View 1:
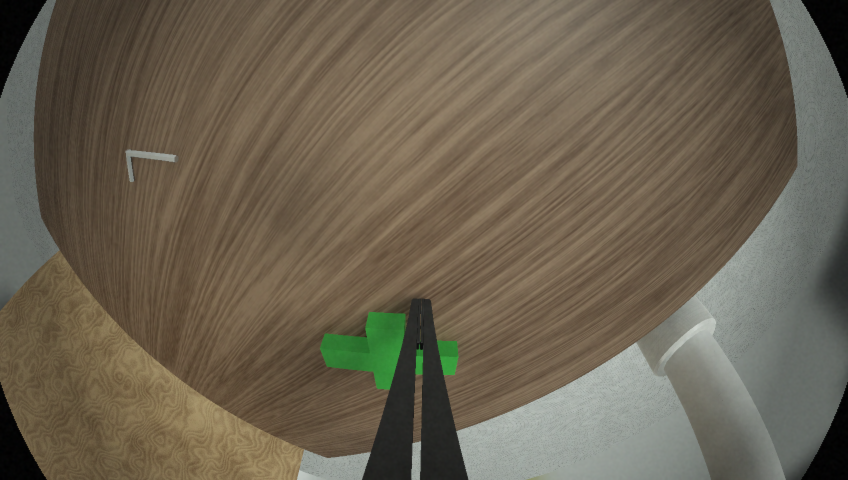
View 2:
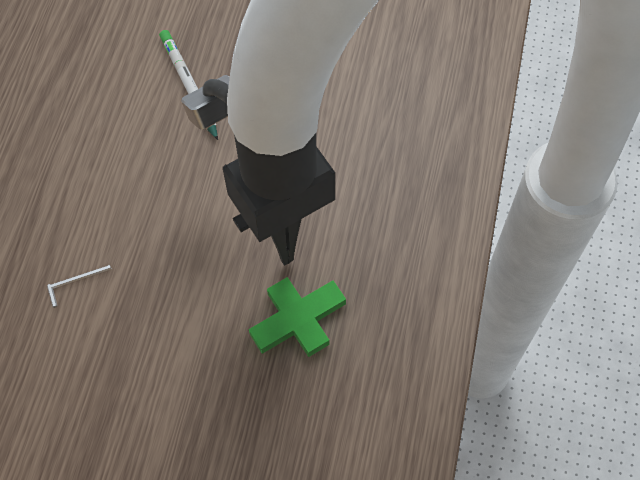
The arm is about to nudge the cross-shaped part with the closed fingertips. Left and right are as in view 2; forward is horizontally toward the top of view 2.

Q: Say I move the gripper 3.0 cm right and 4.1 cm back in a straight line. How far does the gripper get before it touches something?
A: About 4.0 cm
